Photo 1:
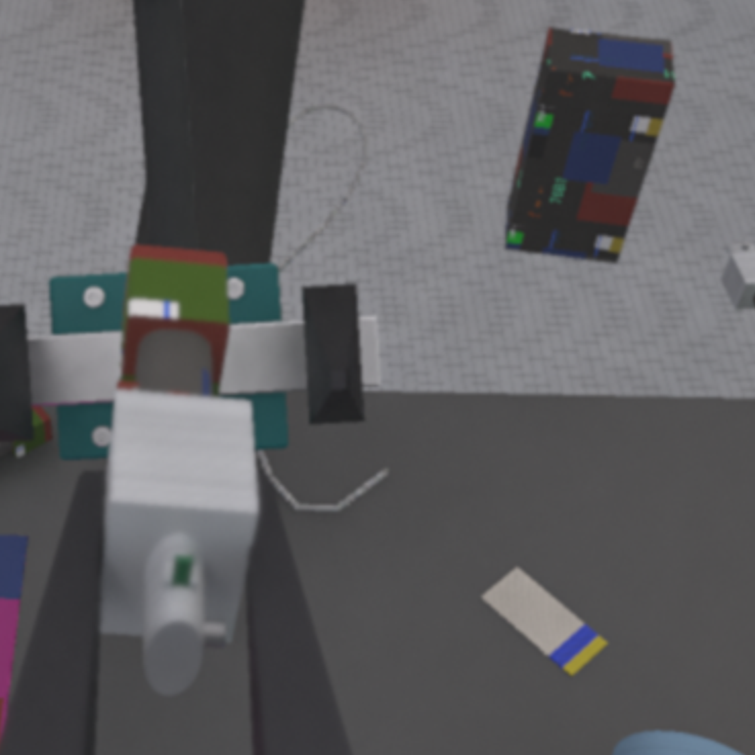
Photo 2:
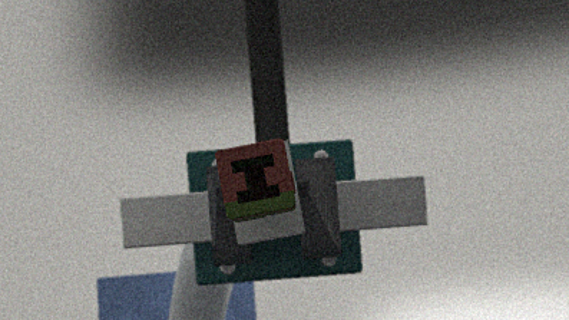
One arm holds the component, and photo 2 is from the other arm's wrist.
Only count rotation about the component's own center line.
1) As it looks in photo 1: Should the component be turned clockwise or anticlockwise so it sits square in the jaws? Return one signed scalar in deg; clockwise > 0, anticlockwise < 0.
-6
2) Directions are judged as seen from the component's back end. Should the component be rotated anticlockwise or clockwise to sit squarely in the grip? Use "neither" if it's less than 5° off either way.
Anticlockwise
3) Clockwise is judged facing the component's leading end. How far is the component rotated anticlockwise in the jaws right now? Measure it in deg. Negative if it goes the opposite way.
6
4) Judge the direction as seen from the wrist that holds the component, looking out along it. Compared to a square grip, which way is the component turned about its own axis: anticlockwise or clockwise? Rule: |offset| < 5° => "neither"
Clockwise
